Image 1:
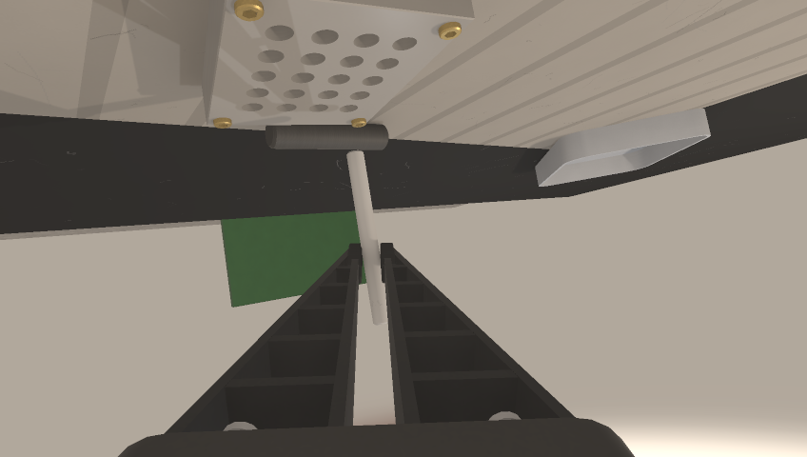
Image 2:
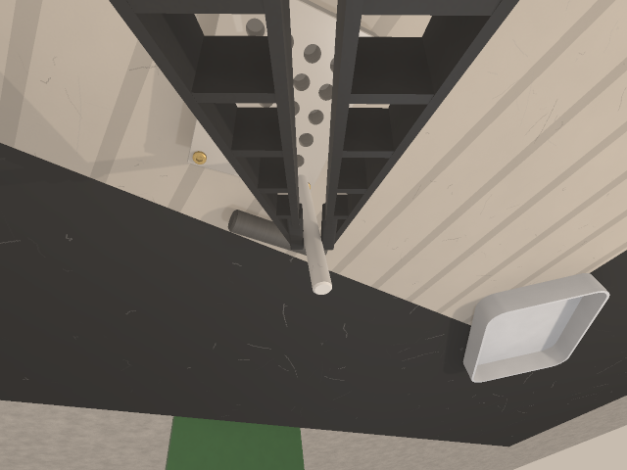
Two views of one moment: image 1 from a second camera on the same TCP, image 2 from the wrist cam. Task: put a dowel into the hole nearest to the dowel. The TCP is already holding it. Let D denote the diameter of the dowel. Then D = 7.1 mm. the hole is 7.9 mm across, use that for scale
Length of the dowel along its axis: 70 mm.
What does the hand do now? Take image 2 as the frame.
It's lined up and straight, so guide it straight in.
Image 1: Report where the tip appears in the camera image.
[354, 152]
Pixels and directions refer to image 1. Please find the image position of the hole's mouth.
[348, 108]
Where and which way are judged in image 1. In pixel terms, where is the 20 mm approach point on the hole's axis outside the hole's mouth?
[355, 155]
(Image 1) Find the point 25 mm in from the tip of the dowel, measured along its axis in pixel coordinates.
[364, 211]
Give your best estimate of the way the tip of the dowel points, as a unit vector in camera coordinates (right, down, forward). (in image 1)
[-0.16, -0.98, 0.09]
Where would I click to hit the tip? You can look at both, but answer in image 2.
[300, 180]
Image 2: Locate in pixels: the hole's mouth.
[297, 161]
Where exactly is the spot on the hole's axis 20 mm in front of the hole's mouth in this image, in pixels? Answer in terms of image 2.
[301, 181]
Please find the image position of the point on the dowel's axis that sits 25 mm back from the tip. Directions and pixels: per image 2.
[306, 210]
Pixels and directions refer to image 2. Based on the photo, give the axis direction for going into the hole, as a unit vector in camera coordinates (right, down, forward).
[-0.14, -0.66, 0.73]
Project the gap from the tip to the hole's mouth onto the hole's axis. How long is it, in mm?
19 mm
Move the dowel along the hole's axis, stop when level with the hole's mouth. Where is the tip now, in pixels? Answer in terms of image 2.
[296, 160]
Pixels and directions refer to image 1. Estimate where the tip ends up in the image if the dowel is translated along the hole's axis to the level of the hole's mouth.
[347, 108]
